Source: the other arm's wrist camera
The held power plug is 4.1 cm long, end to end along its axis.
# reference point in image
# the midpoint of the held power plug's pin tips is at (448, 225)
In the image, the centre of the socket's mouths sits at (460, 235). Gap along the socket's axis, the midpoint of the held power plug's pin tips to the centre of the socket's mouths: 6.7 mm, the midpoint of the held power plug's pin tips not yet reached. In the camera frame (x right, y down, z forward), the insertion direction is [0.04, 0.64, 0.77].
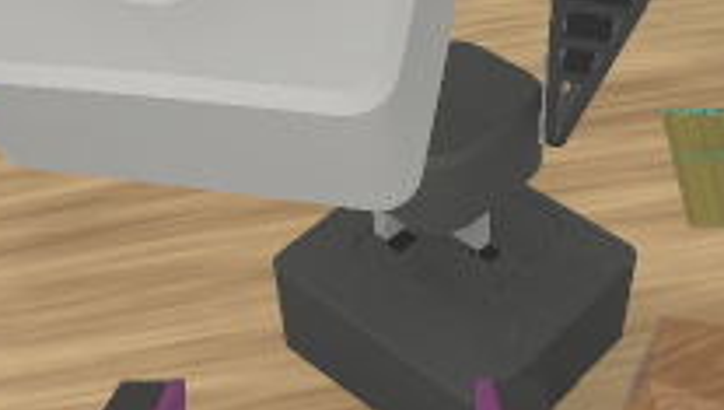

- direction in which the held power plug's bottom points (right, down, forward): [0.06, 0.64, 0.76]
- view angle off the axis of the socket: 45 degrees
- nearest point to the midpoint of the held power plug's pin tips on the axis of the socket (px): (460, 216)
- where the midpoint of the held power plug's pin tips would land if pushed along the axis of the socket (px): (448, 244)
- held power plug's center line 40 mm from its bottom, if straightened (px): (449, 98)

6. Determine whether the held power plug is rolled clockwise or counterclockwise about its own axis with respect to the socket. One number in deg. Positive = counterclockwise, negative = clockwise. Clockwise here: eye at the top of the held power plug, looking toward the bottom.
-2

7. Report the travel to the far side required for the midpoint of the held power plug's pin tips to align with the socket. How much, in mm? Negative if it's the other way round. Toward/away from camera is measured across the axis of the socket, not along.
3.4

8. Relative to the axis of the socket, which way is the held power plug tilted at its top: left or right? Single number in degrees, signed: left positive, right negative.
1
